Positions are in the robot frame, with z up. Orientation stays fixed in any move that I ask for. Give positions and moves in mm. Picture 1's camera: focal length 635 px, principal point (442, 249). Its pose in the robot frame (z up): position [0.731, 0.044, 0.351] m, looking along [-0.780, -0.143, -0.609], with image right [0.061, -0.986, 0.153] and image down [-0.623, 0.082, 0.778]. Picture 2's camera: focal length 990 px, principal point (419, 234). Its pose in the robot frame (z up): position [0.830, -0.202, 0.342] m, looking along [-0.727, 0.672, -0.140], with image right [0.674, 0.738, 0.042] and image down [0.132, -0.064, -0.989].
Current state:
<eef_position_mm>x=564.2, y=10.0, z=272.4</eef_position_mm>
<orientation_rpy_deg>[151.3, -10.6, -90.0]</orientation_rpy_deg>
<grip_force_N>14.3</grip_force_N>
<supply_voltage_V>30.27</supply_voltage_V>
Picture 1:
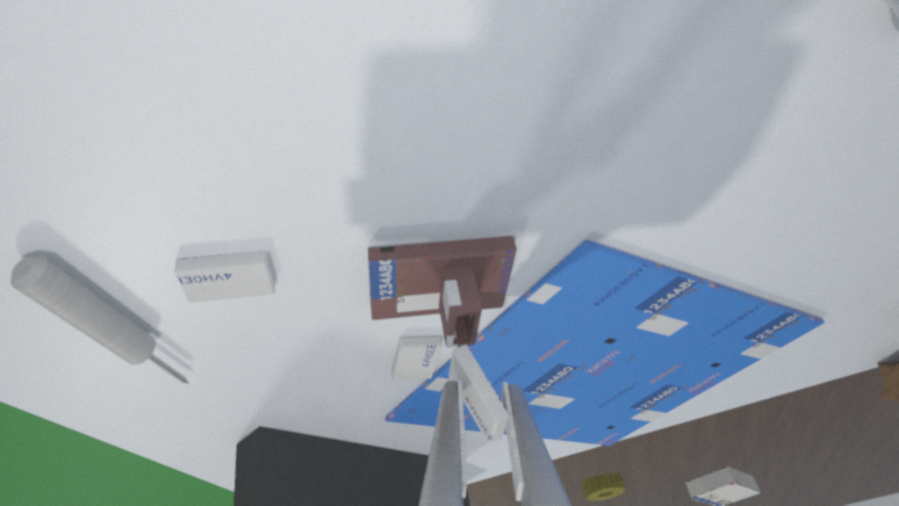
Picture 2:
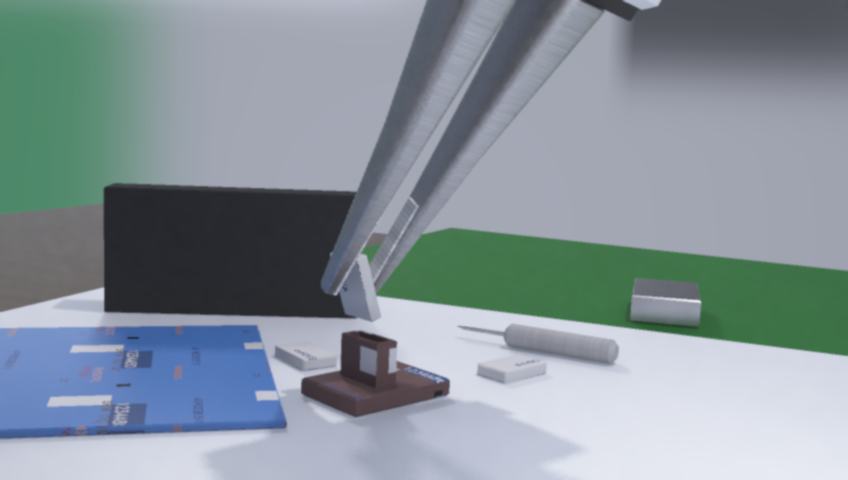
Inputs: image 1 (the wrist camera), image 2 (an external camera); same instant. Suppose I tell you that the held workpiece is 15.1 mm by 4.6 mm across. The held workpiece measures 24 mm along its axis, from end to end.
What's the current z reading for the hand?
272.4
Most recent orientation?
[151.3, -10.6, -90.0]
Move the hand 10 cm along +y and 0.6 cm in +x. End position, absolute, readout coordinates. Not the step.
x=570.2, y=110.0, z=272.4
